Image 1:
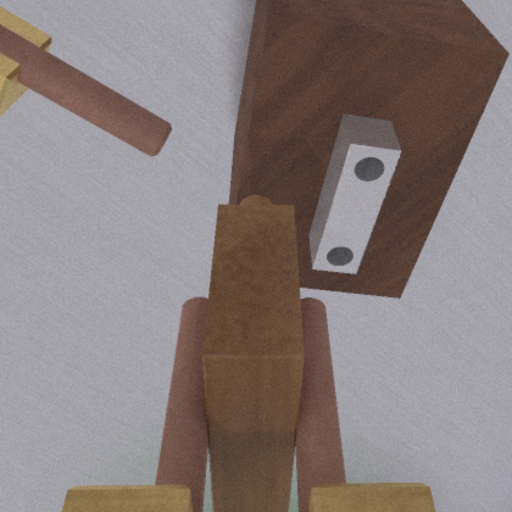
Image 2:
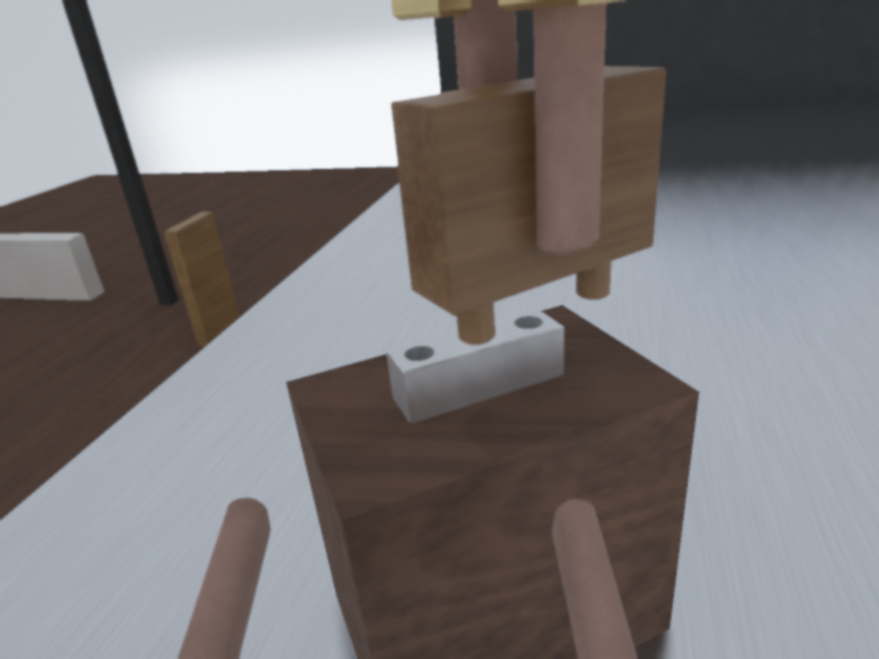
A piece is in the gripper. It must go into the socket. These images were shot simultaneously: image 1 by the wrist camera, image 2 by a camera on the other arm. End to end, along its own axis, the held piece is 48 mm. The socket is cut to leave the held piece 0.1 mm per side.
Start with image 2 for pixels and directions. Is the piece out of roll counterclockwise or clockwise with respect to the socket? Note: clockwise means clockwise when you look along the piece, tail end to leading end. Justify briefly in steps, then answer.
Across its leading end, its midline runs from [461, 343] to [604, 289]
Matched to the socket, that would run from [455, 337] to [613, 293]
So it's rolled about 8° counterclockwise
So: counterclockwise

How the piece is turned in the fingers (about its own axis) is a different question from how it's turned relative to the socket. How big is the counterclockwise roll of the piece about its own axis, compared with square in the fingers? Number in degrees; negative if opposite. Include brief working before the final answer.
Across its leading end, its midline runs from [461, 343] to [604, 289]
Square in the fingers, that would run from [461, 343] to [604, 289]
So it's rolled about 0°
So: 0

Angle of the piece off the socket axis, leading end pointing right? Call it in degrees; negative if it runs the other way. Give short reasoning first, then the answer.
Leading end at [537, 314]
30 mm back along its center line: [535, 179]
If it were straight, that would be at [535, 179]
The difference has a component of 0.0 px right
At about 5.07 px/mm, that's 0.0 / 5.07 = 0.0 mm
Its tail end leans asin(0.0 / 30) = 0° that way
So: 0

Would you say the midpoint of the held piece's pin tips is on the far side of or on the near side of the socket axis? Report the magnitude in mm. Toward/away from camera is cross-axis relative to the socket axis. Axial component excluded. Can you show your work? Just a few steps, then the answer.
Image 2: leading end at [537, 314], socket at [475, 337]
Image 1: leading end at [255, 256], socket at [353, 215]
Let g be the gap along the axis, d the offset away from image 2's camera, and s the offset to the right in image 2
s ≈ 15.3 mm
In image 2 it looks 4.1 mm out along the axis: 0.88 g + 0.47 d - 0.02 s = 4.1
In image 1 it looks -26.5 mm across the axis (right is positive): 0.63 d - 0.77 s = -26.5
Solving: g = 17.5 mm, d = -23.4 mm
So: near side, 23.4 mm

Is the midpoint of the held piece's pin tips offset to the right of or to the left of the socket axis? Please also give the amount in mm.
right, 15.3 mm
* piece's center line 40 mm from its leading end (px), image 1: [252, 404]
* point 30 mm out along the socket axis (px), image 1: [370, 298]
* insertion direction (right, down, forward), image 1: [-0.03, -0.56, 0.83]
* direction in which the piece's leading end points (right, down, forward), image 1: [-0.03, -0.56, 0.83]
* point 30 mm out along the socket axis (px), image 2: [468, 230]
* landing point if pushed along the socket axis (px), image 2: [539, 381]
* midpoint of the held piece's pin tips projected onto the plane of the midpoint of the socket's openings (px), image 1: [256, 211]

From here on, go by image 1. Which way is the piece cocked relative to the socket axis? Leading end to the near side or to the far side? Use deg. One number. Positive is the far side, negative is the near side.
0
